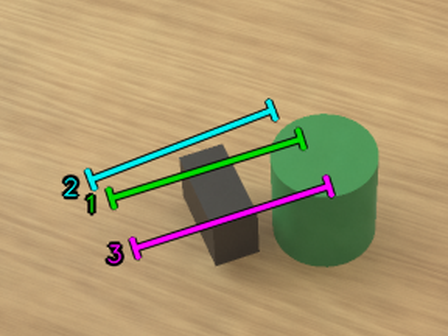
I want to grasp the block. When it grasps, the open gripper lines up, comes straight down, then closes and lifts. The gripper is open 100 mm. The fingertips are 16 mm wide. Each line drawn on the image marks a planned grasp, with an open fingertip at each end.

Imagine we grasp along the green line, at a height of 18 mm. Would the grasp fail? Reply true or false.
false
